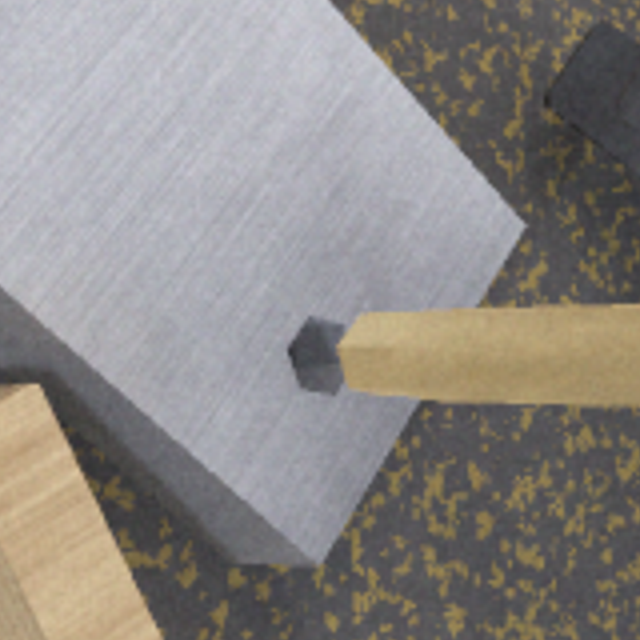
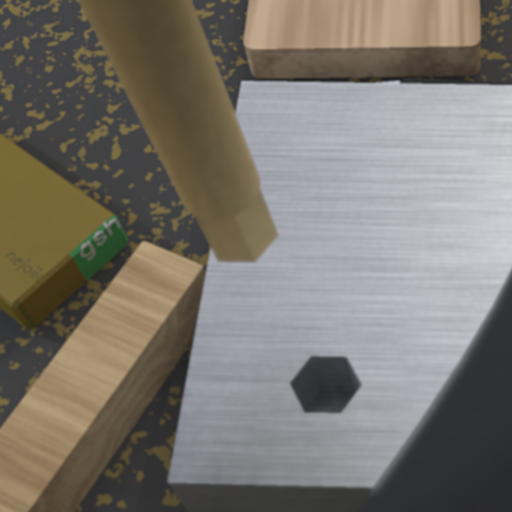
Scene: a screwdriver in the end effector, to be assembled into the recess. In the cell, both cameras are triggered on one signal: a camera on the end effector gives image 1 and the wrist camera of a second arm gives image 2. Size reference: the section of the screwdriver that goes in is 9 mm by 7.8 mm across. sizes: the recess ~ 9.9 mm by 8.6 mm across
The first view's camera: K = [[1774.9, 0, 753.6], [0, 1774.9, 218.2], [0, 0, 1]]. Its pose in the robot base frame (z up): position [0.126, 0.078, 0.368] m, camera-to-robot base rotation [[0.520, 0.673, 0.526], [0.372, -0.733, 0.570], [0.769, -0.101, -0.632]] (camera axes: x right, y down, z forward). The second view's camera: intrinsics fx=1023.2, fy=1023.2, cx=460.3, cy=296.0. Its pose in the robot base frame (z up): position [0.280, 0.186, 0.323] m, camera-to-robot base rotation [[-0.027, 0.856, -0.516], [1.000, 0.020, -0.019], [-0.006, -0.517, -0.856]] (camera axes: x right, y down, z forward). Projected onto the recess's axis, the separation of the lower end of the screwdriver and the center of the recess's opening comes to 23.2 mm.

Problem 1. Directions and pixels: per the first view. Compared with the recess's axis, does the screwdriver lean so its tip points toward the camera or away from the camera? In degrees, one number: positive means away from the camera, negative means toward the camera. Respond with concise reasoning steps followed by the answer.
If it were straight, the screwdriver would be seen about 38° from end-on
It's seen about 36° from end-on
Its rear end leans 38 - 36 = 2° toward the camera, so its tip points away from the camera
Answer: 2
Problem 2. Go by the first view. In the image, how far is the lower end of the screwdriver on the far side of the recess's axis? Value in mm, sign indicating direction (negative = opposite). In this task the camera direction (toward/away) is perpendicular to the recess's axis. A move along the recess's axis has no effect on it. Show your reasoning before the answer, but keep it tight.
The first view: tip at (369, 354), recess at (322, 355)
The second view: tip at (243, 237), recess at (325, 384)
Let g be the gap along the axis, d the offset away from the first view's camera, and s the offset downward in the first view
s ≈ 0.3 mm
In the first view it looks 4.7 mm out along the axis: 0.6 g + 0.8 d = 4.7
In the second view it looks 19.8 mm out along the axis: 0.46 g - 0.81 d - 0.37 s = 19.8
Solving: g = 23.1 mm, d = -11.5 mm
Answer: -11.5
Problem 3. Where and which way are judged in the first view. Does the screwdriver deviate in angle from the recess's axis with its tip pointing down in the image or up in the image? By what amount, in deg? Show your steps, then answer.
Tip at (369, 354)
30 mm back along its center line: (566, 355)
If it were straight, that would be at (574, 337)
The difference has a component of 16.6 px down in the image
At about 10.88 px/mm, that's 16.6 / 10.88 = 1.5 mm
Its rear end leans asin(1.5 / 30) = 3° that way, so its tip points up in the image
Answer: Up, 3°
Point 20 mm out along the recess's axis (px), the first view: (434, 346)
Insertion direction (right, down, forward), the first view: [-0.77, 0.10, 0.63]
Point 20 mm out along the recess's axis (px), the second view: (305, 310)
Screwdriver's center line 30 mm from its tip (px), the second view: (164, 62)
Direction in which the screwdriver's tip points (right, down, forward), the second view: [0.07, 0.51, 0.86]
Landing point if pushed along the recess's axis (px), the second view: (274, 330)
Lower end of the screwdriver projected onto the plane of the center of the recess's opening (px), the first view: (237, 365)
